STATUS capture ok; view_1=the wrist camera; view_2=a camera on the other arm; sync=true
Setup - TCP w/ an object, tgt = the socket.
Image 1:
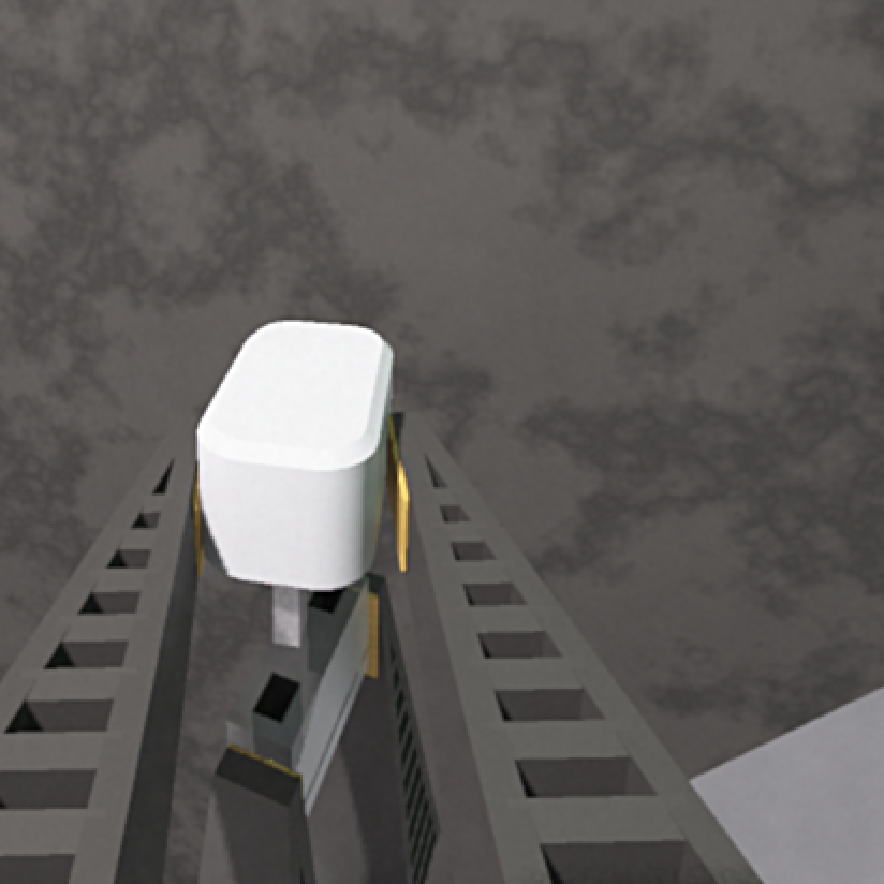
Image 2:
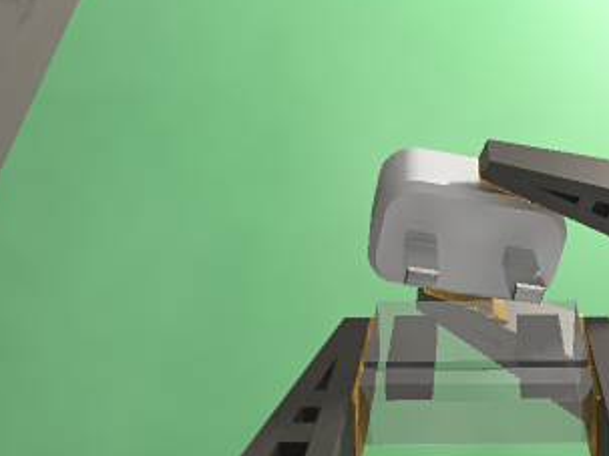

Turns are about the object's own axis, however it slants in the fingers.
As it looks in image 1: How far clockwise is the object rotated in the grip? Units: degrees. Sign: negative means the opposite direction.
11
